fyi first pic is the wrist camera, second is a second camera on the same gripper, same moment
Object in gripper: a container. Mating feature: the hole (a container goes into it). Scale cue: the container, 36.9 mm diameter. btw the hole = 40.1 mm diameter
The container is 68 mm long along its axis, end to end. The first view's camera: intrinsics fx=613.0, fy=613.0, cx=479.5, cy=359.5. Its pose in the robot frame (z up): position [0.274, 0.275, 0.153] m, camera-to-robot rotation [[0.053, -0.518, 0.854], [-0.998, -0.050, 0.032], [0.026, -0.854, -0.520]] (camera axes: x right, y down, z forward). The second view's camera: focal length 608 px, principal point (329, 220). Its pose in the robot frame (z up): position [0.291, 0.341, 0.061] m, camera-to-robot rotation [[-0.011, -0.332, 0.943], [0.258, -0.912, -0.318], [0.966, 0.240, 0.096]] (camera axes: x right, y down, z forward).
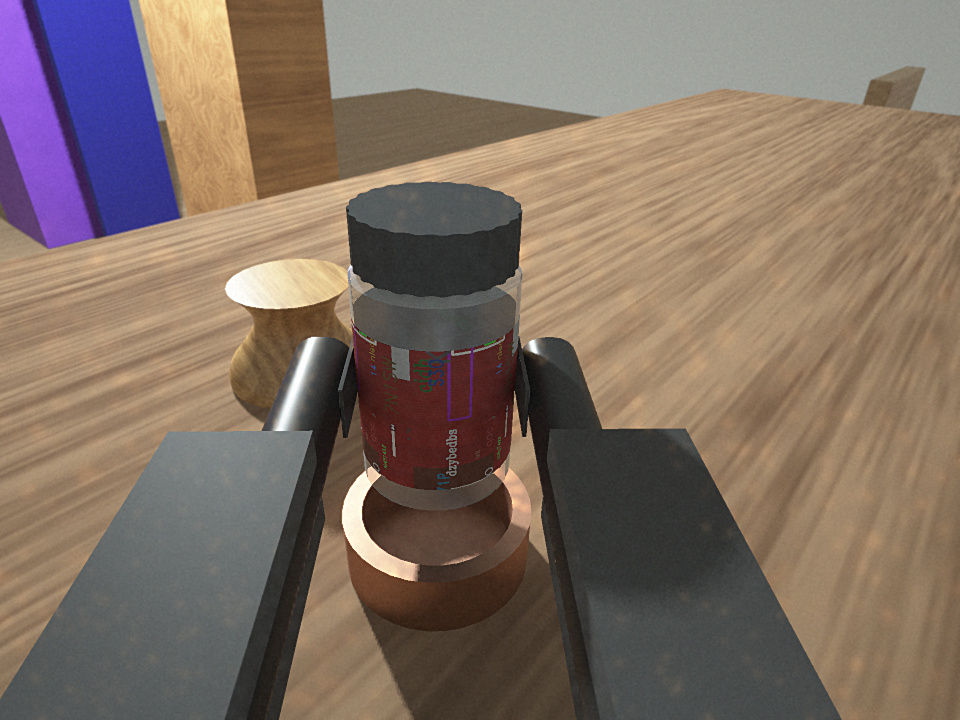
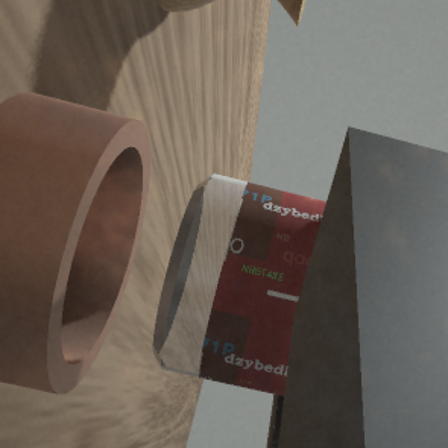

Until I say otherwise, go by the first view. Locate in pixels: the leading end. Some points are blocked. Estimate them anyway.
(437, 464)

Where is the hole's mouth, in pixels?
(437, 505)

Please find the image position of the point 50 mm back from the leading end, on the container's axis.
(435, 286)

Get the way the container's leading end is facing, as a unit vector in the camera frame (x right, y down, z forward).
[-0.03, 0.85, 0.52]

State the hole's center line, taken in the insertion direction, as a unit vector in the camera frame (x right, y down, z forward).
[-0.03, 0.85, 0.52]

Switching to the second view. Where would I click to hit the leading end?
(180, 267)

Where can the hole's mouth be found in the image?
(107, 254)

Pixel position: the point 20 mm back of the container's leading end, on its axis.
(285, 292)

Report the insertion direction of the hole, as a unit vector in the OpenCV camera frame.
[-0.97, -0.24, -0.10]

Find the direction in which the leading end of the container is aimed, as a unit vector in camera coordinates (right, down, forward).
[-0.97, -0.24, -0.10]

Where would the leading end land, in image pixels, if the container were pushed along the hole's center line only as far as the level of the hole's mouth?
(110, 251)

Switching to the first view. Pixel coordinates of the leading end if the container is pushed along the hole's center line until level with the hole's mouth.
(438, 501)

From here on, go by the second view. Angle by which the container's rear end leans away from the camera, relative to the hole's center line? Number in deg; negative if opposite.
0

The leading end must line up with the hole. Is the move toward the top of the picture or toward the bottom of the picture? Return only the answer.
down

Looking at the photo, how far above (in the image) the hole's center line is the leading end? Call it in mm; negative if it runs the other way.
+1

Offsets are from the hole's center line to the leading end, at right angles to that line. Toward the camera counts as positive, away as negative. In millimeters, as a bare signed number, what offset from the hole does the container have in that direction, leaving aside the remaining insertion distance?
-1

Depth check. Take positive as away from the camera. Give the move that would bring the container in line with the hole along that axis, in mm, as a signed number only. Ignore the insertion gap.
-1
